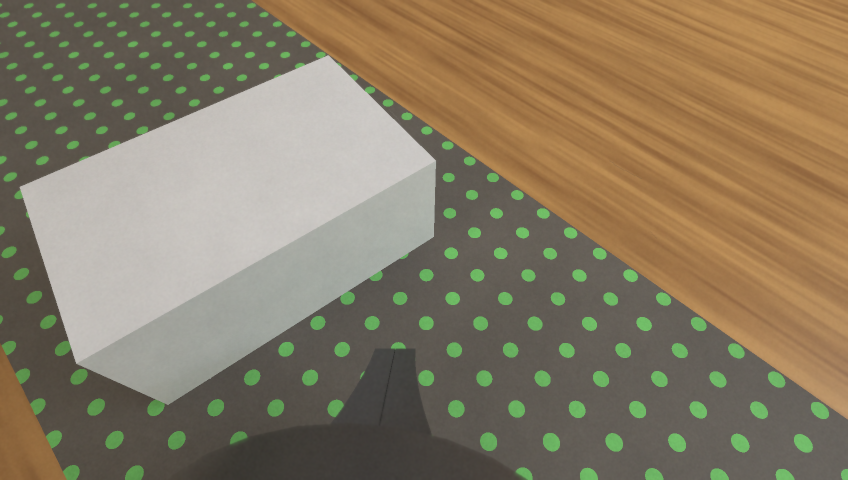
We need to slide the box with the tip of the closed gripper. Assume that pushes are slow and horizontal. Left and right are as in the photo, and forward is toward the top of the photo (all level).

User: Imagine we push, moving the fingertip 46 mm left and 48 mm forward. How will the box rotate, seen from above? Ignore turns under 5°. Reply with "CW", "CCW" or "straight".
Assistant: straight
